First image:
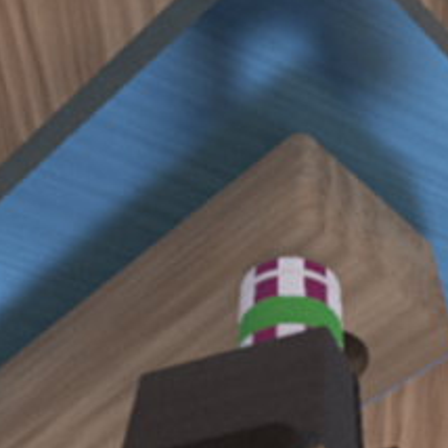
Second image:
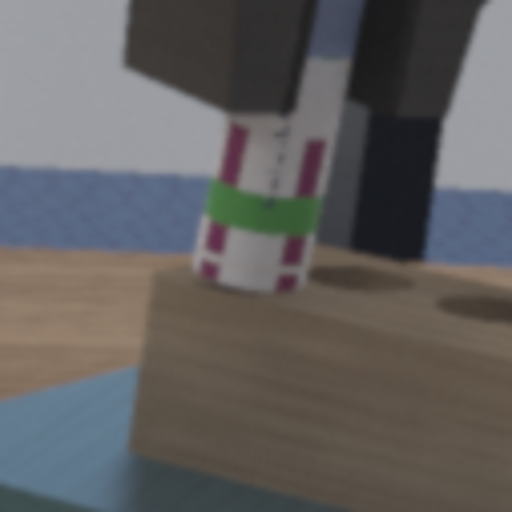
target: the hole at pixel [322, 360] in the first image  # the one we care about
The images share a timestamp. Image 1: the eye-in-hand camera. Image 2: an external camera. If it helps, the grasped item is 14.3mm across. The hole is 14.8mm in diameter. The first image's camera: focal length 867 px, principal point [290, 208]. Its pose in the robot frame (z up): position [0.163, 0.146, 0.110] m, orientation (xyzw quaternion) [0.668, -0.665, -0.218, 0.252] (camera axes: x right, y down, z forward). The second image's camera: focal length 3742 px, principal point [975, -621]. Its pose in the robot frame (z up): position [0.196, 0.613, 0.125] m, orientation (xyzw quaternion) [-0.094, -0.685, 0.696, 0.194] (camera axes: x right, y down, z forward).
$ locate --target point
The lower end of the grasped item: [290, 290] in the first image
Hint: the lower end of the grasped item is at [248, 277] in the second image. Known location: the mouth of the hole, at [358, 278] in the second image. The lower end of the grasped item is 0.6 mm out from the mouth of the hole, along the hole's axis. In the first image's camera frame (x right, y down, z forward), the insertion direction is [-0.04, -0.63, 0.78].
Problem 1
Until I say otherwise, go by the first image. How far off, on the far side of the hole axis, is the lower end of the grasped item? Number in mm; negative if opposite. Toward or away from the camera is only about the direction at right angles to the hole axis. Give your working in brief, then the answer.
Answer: The first image: tip at [290, 290], hole at [322, 360]
The second image: tip at [248, 277], hole at [358, 278]
Let g be the gap along the axis, d the offset away from the first image's camera, and s the offset to the right in the first image
s ≈ -3.9 mm
In the first image it looks -10.3 mm out along the axis: 0.75 g + 0.66 d + 0.01 s = -10.3
In the second image it looks -13.9 mm across the axis (right is positive): 0.93 d - 0.36 s = -13.9
Solving: g = 0.8 mm, d = -16.5 mm
So: -16.5
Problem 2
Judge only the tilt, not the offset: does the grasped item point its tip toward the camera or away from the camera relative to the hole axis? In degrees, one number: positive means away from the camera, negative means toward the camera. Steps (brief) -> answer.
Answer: If it were straight, the grasped item would be seen about 44° from end-on
It's seen about 47° from end-on
Its tail end leans 47 - 44 = 3° away from the camera, so its tip points toward the camera
So: -3
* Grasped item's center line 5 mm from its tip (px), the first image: [290, 317]
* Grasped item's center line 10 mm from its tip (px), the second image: [264, 200]
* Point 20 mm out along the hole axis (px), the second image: [380, 125]
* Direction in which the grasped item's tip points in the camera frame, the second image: [-0.20, 0.98, -0.03]
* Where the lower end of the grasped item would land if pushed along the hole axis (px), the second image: [247, 282]
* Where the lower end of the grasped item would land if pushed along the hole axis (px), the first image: [290, 287]
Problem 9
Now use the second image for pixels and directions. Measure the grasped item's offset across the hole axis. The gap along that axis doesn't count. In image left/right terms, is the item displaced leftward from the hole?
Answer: Yes
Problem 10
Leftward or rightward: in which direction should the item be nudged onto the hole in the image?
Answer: Rightward
